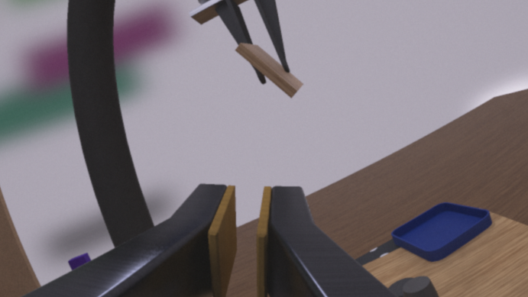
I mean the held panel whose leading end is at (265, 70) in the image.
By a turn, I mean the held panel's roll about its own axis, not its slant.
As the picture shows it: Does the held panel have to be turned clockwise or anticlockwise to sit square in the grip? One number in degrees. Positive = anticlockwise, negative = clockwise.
-25
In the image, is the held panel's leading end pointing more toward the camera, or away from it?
Toward
